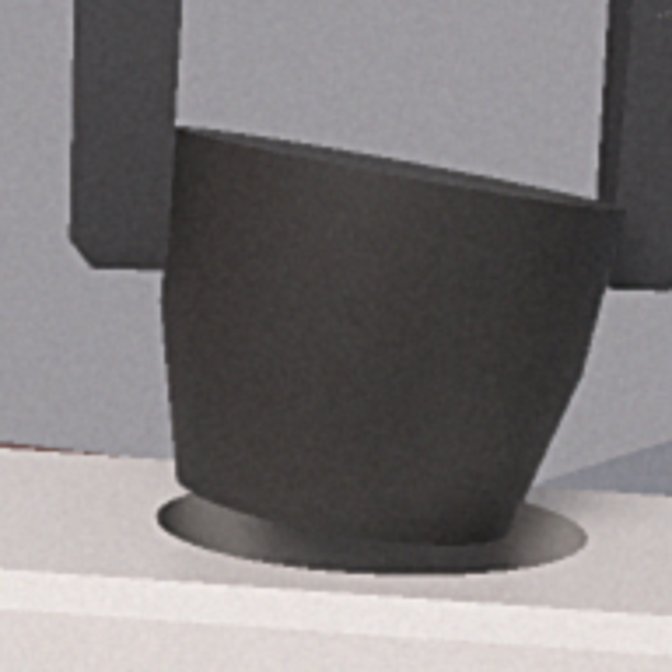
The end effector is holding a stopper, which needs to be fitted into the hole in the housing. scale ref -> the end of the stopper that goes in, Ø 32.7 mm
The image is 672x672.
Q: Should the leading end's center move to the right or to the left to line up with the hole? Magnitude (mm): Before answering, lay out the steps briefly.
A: Leading end at [344, 502], hole at [374, 523]
Gap along the axis ≈ 1.6 mm
Pushed straight in, it lands at [343, 522]
Its miss has a component of 30.8 px to the left
Scale that way ≈ 12.96 px/mm
Offset = 30.8 / 12.96 = 2.4 mm
Answer: Right, 2.4 mm

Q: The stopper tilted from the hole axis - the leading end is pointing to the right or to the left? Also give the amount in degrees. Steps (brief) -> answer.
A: Leading end at [344, 502]
20 mm back along its center line: [389, 248]
If it were straight, that would be at [360, 245]
The difference has a component of 28.9 px to the right
At about 13.15 px/mm, that's 28.9 / 13.15 = 2.2 mm
Its rear end leans asin(2.2 / 20) = 6° that way, so its leading end points to the left
Answer: Left, 6°

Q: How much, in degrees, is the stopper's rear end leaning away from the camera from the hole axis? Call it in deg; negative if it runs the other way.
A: +1

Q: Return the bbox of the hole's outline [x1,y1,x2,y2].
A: [156, 479, 585, 575]

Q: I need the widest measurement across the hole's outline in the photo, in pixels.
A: 431 px

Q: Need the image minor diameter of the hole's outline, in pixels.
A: 94 px

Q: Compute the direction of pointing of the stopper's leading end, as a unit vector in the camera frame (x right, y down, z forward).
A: [-0.18, 0.98, 0.08]

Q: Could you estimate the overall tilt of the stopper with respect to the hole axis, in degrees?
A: 6°
